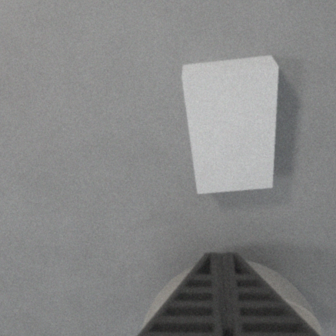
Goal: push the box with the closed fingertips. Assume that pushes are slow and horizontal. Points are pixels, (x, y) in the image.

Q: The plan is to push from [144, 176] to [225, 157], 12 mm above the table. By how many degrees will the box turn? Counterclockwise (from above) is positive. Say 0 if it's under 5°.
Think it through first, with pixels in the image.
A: In the image, it goes mostly right.
The center of mass is at [231, 130].
The push's line passes below the center of mass.
Pushing right, below the center of mass, turns it counterclockwise.
Answer: 27
